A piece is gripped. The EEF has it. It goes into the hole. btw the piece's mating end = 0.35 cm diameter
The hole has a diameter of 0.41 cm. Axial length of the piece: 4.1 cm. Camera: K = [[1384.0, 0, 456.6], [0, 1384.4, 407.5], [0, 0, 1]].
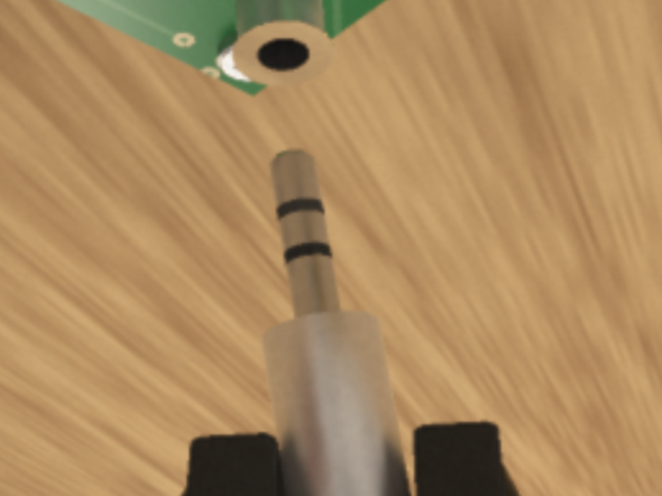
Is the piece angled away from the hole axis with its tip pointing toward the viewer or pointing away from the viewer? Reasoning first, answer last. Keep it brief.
If it were straight, the piece would be seen about 56° from end-on
It's seen about 66° from end-on
Its rear end leans 66 - 56 = 10° away from the viewer, so its tip points toward the viewer
Answer: toward
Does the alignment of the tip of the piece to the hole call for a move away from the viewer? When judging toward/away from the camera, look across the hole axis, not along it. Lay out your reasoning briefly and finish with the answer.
Tip at [290, 156], hole at [283, 54]
Gap along the axis ≈ 8.4 mm
Pushed straight in, it lands at [282, 64]
Its miss has a component of 10.2 px away from the viewer
Scale that way ≈ 8.11 px/mm
Offset = 10.2 / 8.11 = 1.3 mm
Answer: no
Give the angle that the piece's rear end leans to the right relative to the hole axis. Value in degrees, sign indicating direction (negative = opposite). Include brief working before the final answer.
Tip at [290, 156]
20 mm back along its center line: [334, 409]
If it were straight, that would be at [313, 397]
The difference has a component of 19.6 px to the right
At about 14.12 px/mm, that's 19.6 / 14.12 = 1.4 mm
Its rear end leans asin(1.4 / 20) = 4° that way, so its tip points to the left
Answer: 4
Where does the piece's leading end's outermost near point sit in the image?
[290, 149]
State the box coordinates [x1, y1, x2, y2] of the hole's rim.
[256, 37, 309, 70]
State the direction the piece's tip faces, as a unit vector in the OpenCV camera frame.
[-0.18, -0.96, 0.22]
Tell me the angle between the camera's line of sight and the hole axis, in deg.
52 degrees
